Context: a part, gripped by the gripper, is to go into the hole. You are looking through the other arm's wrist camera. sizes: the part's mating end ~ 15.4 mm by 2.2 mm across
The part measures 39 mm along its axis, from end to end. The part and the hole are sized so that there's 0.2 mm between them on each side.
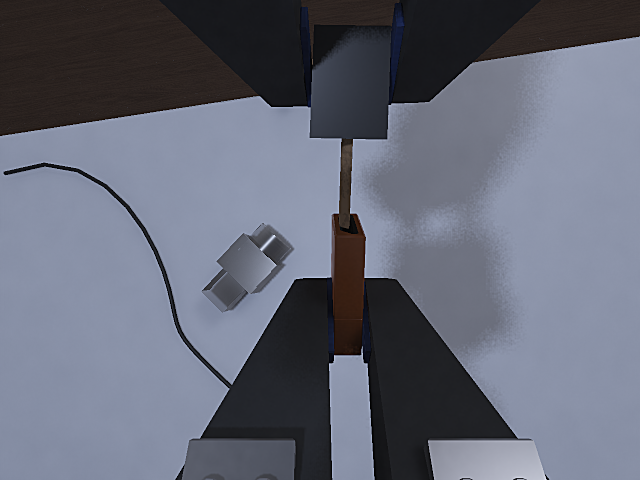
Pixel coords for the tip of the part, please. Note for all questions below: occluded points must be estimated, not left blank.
x=343, y=222
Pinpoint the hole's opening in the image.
x=347, y=223
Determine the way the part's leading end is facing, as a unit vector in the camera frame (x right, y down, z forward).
[-0.02, 0.97, 0.24]
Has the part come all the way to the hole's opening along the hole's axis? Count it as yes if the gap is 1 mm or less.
Yes
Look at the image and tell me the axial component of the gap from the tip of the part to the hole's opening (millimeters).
1 mm
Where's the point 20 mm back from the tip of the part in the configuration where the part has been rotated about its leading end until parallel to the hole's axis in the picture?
x=345, y=132
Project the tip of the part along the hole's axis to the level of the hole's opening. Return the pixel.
x=343, y=225
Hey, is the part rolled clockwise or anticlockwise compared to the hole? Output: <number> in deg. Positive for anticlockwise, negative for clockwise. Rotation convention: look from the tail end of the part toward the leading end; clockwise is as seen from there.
-2
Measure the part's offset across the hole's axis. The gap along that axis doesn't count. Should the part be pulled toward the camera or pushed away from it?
pushed
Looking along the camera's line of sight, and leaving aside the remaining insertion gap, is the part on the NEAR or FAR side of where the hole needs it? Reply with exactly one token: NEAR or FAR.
NEAR
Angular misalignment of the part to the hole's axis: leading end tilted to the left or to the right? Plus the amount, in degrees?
Left, 1°
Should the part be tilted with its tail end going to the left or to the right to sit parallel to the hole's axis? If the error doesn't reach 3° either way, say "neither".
neither
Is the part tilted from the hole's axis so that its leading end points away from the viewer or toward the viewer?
Toward
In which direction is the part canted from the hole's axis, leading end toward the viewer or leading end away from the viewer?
Toward
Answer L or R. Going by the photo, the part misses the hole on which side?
L
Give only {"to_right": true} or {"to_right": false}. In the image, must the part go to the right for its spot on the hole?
{"to_right": true}
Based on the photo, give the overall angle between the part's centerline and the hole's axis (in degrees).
5°
